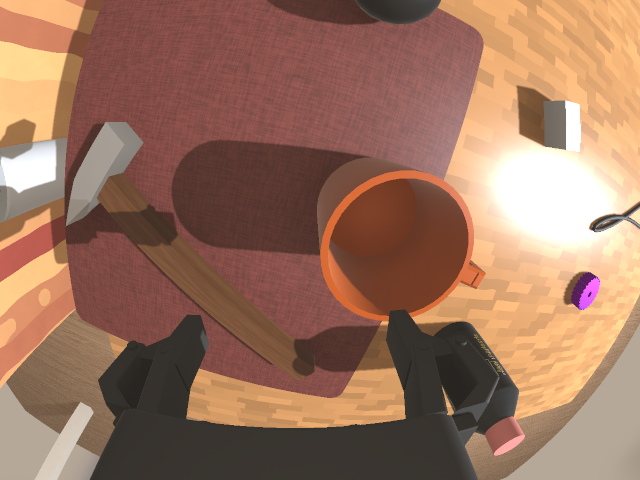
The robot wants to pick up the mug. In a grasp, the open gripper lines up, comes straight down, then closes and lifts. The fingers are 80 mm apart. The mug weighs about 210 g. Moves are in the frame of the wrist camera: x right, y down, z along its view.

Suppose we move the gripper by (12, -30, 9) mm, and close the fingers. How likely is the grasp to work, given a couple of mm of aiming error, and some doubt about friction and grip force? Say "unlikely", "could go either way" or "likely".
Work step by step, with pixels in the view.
Open fingertips: (234, 261) and (410, 254)
Their height above the table: 89 mm
Way in: clear.
Between the pads: nothing. They close 6 mm short of it.
Answer: unlikely
